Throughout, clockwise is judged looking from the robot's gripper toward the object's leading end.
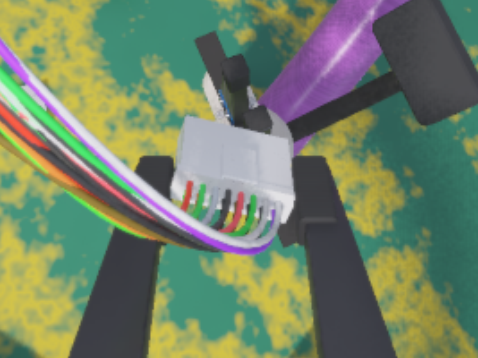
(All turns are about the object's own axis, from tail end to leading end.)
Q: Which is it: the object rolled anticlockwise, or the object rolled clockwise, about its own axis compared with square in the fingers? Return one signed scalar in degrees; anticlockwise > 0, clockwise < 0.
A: -17

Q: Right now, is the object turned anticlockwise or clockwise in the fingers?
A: clockwise
